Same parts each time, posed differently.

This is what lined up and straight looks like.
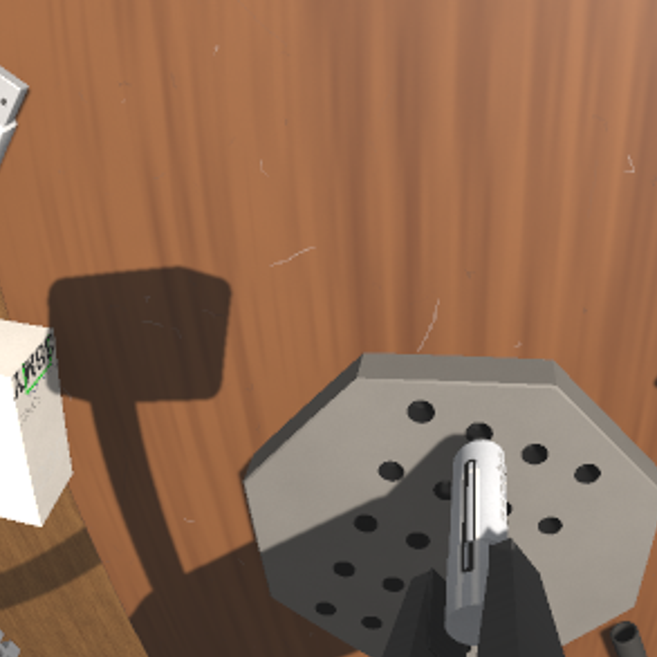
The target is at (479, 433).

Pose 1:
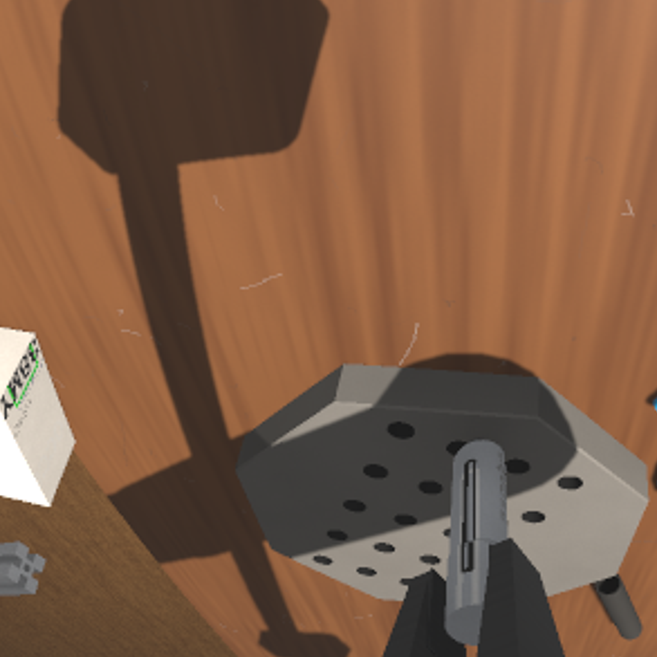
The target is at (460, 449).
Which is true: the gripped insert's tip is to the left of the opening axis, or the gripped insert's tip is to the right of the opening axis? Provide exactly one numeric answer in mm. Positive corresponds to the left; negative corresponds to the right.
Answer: -5.1
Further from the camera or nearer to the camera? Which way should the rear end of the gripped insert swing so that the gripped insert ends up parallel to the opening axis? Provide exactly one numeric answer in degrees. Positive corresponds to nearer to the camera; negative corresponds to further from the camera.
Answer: -17

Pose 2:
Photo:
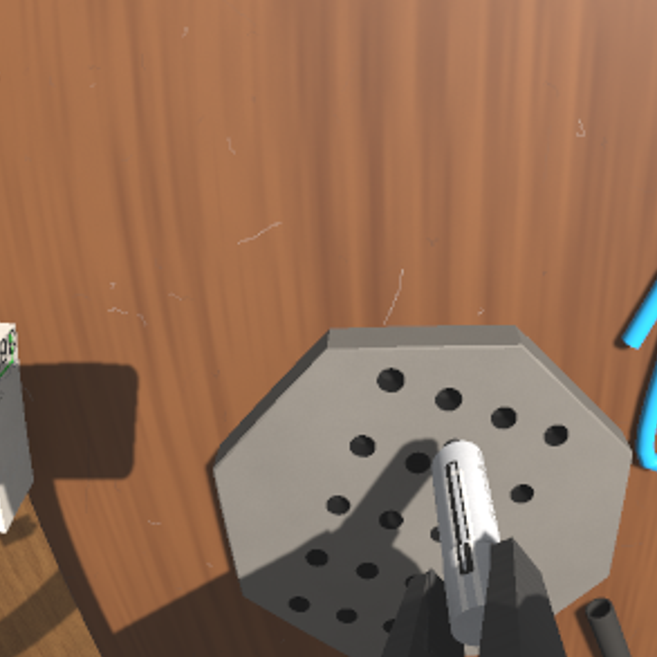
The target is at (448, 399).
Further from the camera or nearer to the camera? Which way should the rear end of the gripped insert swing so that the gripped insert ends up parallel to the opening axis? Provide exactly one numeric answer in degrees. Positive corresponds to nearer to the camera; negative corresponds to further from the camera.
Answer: 4

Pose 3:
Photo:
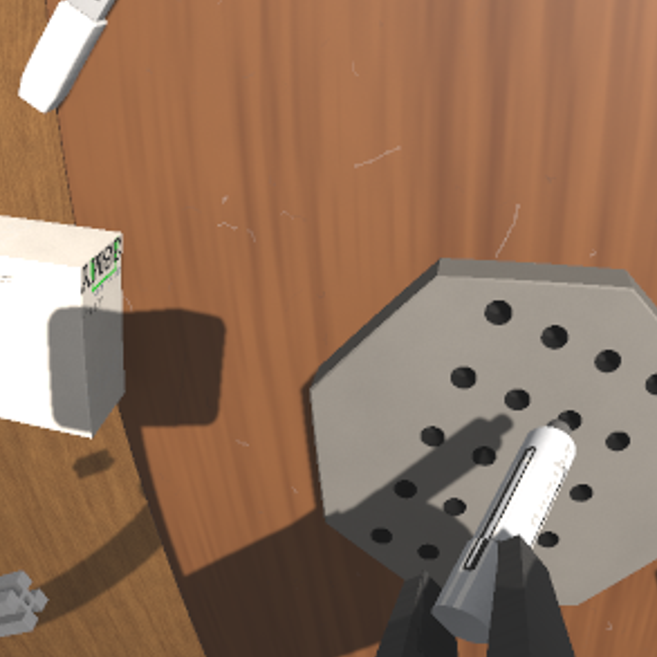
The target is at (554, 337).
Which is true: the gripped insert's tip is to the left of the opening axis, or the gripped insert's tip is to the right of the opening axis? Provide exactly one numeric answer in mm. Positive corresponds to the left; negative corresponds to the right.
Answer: 1.9
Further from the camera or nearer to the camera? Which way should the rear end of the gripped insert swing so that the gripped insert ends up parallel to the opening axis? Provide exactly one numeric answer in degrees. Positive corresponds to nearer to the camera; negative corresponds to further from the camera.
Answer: 9

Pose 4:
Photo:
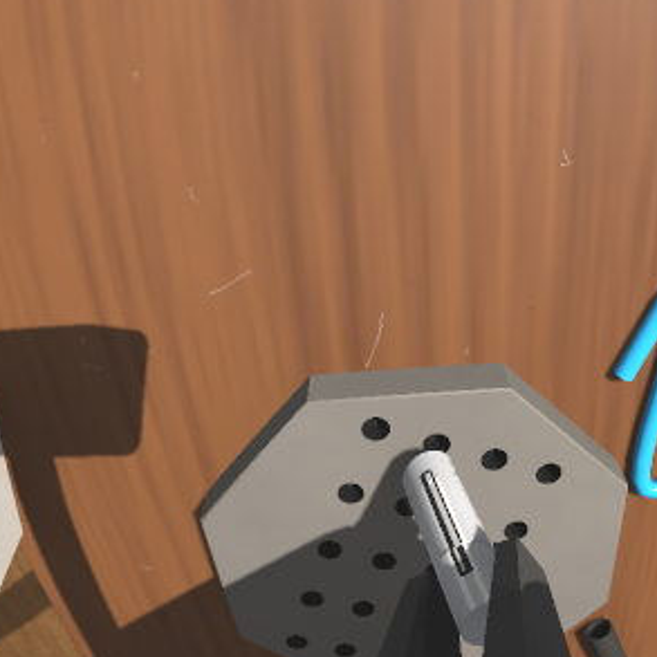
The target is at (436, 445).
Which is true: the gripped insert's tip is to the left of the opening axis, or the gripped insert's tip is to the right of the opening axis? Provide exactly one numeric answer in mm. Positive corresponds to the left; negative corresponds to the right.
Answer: 4.7
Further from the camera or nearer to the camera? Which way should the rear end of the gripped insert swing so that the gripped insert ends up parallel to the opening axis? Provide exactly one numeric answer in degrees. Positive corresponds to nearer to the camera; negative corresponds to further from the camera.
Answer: -1

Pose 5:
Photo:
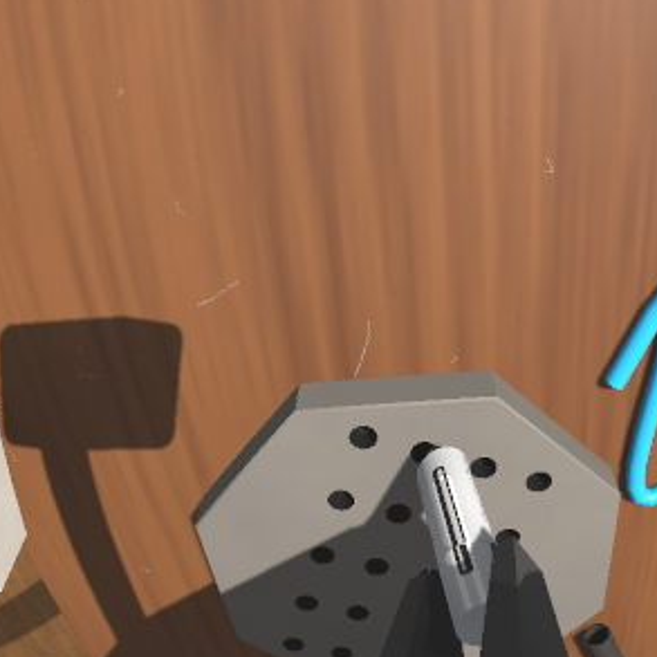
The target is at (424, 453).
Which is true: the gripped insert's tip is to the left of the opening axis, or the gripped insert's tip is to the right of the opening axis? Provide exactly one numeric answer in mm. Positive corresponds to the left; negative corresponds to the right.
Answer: -3.5
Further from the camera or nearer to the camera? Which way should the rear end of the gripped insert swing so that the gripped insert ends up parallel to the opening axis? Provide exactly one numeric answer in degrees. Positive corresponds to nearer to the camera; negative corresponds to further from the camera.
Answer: -1

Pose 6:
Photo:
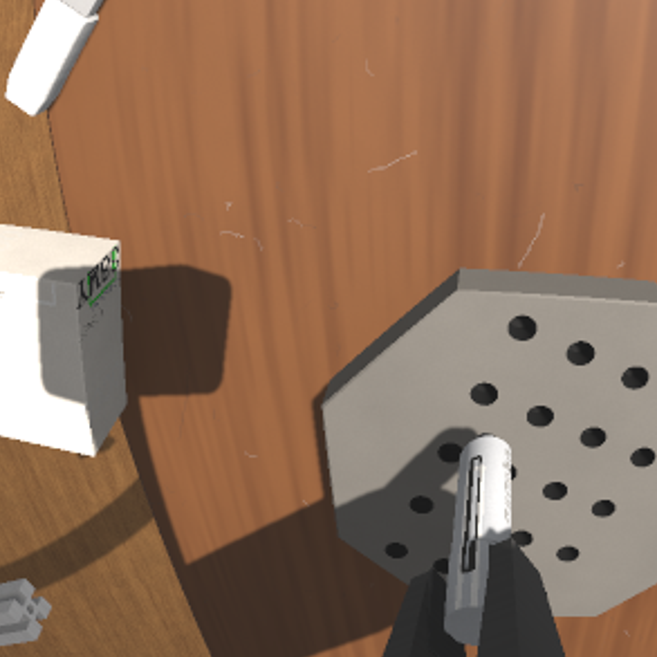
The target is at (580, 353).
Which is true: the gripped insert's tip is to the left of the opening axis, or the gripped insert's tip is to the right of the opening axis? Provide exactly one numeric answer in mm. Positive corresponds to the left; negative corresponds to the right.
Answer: 27.0
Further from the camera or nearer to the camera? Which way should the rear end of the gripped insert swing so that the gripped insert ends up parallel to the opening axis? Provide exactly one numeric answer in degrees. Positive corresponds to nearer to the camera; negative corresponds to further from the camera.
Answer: 1

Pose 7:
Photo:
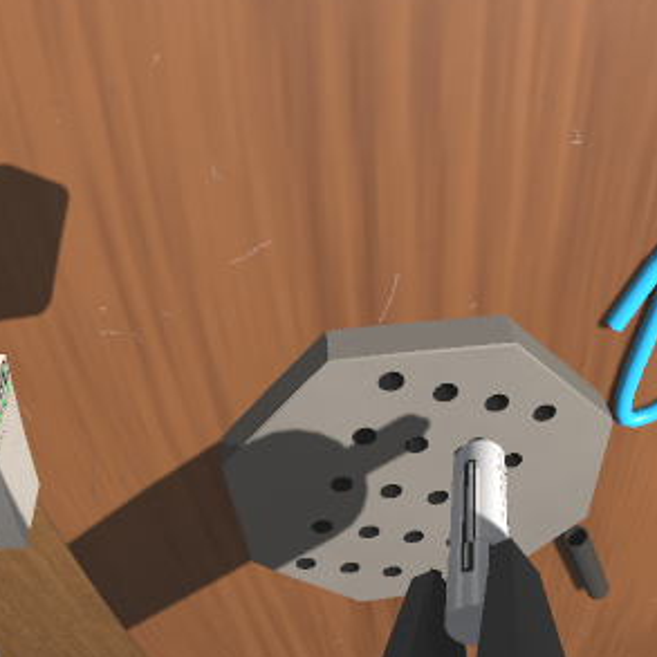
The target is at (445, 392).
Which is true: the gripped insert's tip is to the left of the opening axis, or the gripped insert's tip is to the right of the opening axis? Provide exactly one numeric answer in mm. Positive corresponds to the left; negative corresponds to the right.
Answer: -5.1
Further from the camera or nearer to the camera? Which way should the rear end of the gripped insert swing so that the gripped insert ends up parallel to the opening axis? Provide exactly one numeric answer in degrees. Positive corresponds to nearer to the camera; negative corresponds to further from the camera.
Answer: -12
